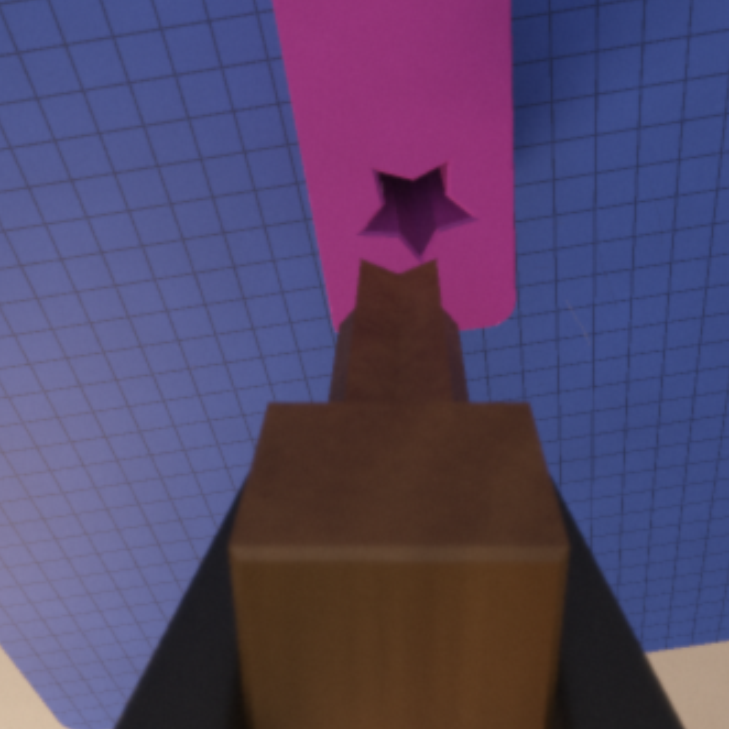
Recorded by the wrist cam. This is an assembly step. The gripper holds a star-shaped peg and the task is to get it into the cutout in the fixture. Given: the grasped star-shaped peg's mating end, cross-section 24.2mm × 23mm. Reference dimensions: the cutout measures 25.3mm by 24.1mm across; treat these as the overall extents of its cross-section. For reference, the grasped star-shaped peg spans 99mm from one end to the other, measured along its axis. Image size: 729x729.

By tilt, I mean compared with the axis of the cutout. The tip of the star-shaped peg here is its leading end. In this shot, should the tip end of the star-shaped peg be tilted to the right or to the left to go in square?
It should be tilted to the left.

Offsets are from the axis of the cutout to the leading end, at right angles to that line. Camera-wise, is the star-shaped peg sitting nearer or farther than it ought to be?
farther

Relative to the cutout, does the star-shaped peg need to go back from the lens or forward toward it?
Forward toward the lens, 3 mm.

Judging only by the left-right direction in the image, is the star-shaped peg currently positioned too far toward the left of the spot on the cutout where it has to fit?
Yes

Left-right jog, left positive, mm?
-7 mm

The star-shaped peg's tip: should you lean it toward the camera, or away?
toward

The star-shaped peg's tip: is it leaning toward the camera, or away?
away

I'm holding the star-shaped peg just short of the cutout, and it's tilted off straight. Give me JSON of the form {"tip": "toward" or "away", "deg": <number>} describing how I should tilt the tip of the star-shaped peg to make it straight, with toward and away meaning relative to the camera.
{"tip": "toward", "deg": 15}

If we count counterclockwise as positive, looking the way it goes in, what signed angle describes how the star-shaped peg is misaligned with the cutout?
-6°

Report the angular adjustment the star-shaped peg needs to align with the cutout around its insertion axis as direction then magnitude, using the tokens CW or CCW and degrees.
CCW 6

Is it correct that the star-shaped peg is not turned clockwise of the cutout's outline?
No
